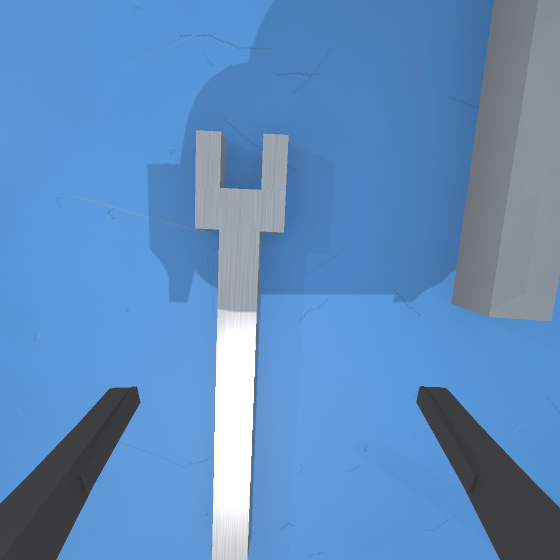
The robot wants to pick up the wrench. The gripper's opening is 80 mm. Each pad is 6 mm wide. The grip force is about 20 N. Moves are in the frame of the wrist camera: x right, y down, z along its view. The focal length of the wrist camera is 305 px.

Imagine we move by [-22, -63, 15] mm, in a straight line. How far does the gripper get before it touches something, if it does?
All the way
